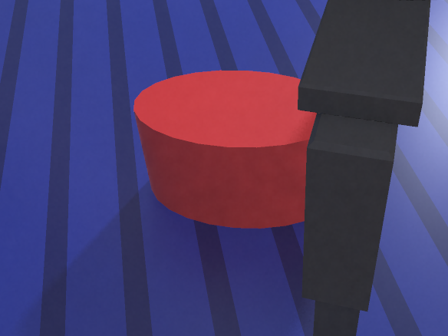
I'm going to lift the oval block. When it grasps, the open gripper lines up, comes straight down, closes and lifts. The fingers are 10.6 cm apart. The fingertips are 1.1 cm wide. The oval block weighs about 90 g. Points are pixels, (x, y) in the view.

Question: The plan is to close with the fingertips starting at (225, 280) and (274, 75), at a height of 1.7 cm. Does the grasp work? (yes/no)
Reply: yes
